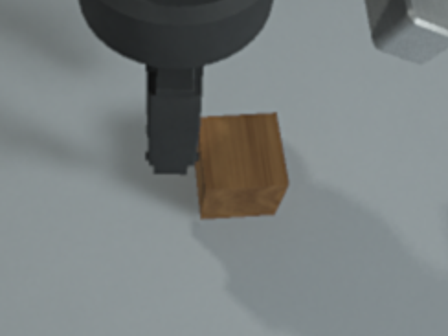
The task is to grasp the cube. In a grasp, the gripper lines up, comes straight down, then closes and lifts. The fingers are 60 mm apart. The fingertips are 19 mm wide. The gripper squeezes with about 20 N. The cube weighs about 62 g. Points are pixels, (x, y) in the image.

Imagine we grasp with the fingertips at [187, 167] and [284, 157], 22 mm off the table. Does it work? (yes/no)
yes
